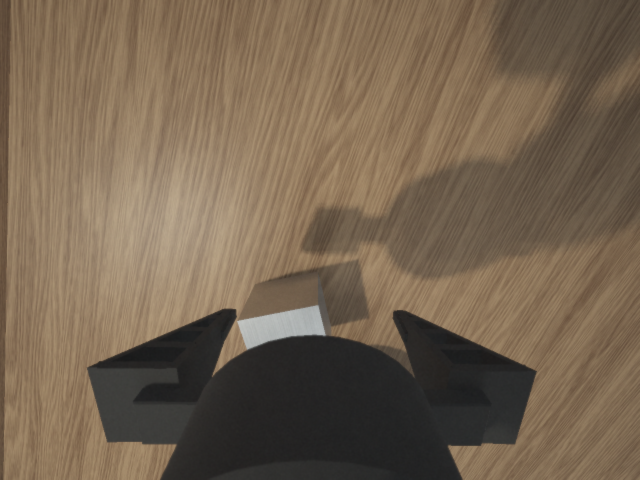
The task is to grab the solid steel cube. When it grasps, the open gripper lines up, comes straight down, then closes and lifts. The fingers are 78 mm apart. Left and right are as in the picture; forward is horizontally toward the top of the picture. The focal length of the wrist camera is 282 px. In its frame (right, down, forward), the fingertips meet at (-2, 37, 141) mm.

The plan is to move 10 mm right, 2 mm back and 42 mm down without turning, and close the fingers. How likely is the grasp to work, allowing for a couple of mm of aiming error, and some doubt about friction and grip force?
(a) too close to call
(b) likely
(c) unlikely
c

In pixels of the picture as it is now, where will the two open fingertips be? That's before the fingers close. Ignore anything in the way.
(270, 279) and (391, 281)

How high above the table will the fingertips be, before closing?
19 mm

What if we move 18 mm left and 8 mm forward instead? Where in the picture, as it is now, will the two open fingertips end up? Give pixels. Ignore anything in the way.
(197, 297) and (357, 299)

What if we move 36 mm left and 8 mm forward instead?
(161, 298) and (321, 300)
